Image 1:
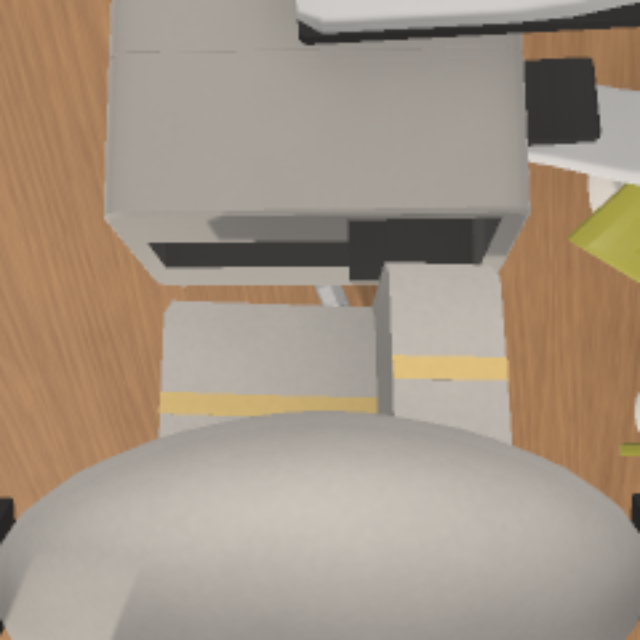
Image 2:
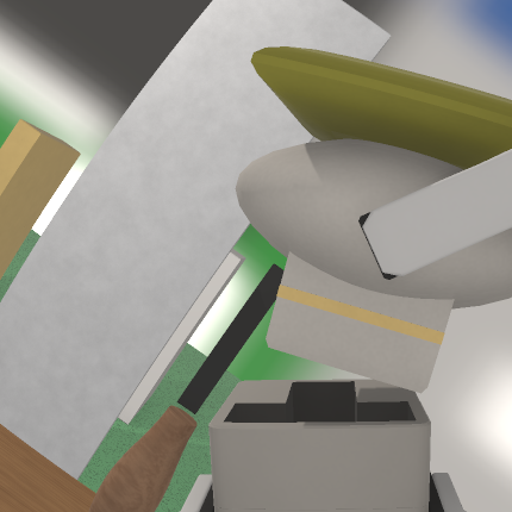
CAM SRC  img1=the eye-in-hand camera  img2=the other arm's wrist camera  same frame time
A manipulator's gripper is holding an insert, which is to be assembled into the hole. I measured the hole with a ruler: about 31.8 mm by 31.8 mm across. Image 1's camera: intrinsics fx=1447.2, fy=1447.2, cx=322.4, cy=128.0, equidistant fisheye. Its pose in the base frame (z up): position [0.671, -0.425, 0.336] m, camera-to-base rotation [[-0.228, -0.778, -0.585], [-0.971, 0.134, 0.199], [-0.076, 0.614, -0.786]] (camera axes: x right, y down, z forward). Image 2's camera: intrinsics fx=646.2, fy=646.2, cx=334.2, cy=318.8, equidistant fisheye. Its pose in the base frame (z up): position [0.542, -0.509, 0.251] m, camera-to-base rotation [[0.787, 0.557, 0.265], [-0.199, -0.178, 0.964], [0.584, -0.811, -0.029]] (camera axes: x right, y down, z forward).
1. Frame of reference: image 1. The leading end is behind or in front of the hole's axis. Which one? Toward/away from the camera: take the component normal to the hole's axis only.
In front
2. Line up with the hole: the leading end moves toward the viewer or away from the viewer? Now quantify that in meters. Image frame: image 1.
Away, 0.0057 m
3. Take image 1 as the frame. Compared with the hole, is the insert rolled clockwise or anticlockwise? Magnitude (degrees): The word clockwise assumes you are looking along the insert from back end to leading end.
Clockwise, 7°
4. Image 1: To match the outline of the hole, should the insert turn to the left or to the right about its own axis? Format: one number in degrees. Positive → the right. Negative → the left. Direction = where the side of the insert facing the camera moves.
-7
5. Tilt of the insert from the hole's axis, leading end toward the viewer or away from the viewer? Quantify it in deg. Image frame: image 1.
Away, 16°
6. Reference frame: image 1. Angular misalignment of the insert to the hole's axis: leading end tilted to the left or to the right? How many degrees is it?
0°
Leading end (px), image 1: (318, 325)
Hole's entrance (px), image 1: (321, 254)
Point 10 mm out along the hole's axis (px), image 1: (321, 358)
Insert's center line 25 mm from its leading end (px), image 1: (320, 593)
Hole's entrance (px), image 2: (321, 399)
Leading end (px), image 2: (351, 358)
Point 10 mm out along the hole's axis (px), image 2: (320, 346)
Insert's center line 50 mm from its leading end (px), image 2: (425, 99)
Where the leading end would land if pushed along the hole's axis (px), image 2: (352, 398)
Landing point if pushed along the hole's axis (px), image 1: (317, 243)
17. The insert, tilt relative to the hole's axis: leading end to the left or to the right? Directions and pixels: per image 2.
Left
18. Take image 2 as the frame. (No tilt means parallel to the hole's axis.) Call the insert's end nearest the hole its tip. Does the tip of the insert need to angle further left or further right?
Further right
